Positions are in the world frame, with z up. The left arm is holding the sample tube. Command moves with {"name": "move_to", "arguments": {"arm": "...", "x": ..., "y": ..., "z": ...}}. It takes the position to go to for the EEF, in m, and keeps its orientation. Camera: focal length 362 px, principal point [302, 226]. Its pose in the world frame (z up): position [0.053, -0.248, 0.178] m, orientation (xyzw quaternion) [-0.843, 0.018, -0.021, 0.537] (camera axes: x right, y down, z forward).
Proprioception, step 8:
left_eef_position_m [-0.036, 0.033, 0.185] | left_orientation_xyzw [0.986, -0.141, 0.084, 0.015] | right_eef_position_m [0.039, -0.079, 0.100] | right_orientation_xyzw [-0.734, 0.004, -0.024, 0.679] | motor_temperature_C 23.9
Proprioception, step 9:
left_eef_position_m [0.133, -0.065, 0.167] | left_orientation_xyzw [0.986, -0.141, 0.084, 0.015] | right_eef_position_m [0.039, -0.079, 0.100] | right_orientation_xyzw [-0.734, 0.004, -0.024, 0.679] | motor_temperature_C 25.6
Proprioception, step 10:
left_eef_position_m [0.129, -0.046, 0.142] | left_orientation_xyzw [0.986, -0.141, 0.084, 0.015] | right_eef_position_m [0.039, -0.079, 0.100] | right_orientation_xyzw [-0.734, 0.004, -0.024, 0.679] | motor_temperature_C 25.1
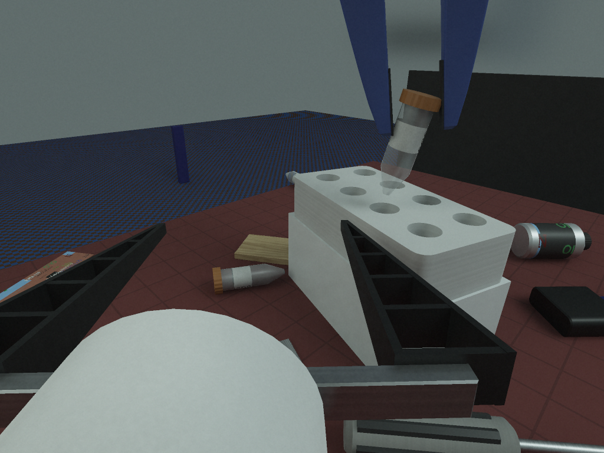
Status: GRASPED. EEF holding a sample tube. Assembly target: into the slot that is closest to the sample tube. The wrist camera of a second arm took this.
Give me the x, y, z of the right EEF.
[0.039, -0.079, 0.100]
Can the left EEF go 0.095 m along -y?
{"name": "move_to", "arguments": {"arm": "left", "x": 0.129, "y": -0.141, "z": 0.142}}
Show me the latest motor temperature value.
25.1 C
